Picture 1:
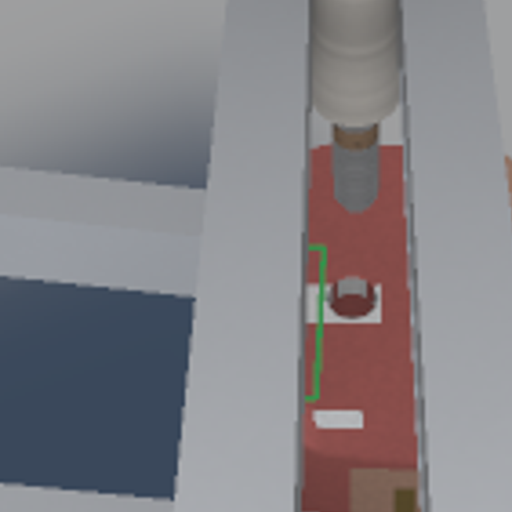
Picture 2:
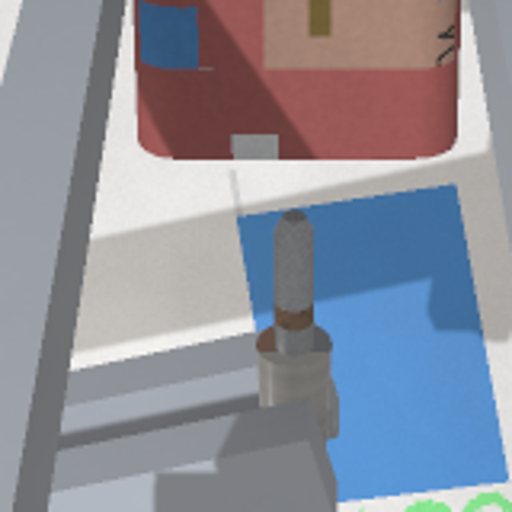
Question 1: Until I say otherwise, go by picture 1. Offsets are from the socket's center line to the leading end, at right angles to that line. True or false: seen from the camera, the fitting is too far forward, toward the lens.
False
